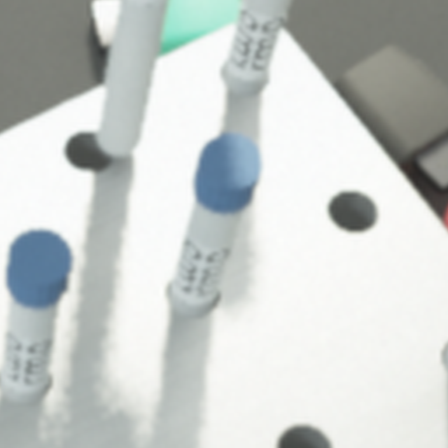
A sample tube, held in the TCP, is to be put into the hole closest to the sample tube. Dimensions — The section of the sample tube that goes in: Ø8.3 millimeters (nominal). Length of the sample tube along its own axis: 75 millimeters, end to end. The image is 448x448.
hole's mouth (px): (88, 151)
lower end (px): (119, 140)
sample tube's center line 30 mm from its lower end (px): (140, 19)
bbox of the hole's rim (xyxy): [61, 128, 115, 173]
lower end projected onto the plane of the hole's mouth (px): (117, 147)
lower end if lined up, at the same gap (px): (89, 144)
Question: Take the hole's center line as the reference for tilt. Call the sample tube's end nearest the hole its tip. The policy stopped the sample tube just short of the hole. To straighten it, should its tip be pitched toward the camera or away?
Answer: Its tip should be pitched away from the camera.
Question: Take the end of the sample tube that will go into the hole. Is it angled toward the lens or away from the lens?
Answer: Toward the lens
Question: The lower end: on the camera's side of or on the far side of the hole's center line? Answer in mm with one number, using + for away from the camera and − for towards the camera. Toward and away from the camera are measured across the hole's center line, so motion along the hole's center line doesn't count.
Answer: 1.8
